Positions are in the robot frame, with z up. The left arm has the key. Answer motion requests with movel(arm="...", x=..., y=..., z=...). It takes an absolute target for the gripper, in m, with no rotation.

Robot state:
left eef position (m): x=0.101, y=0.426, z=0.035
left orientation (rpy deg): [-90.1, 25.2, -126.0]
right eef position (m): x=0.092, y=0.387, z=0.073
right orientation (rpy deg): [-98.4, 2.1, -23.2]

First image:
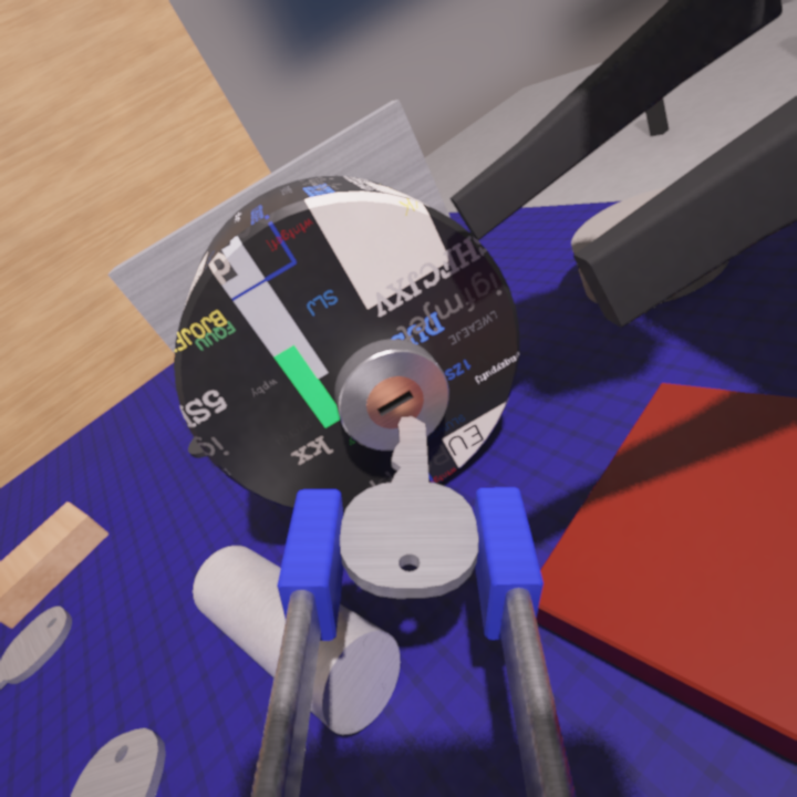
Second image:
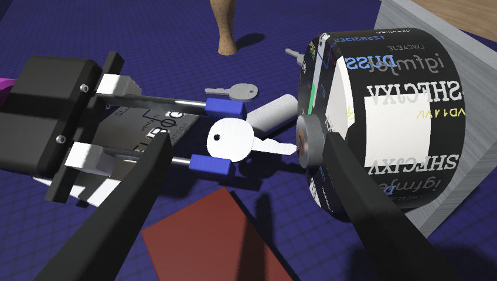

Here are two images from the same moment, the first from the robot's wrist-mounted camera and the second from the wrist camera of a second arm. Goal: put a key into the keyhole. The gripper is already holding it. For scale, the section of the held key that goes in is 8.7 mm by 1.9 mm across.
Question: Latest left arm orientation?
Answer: [-90.1, 25.2, -126.0]
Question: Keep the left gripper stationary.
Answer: movel(arm="left", x=0.101, y=0.426, z=0.035)
